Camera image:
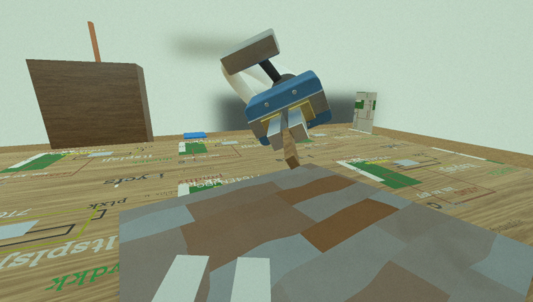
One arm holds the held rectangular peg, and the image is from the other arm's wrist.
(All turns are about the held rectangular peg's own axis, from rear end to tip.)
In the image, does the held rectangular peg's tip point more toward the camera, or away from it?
toward
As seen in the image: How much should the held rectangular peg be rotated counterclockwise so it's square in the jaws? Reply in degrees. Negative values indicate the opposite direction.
-6
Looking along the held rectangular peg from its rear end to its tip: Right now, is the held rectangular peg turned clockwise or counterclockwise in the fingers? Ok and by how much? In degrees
6° clockwise
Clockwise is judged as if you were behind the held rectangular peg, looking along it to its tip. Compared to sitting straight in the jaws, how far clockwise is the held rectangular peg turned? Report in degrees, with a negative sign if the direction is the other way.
6
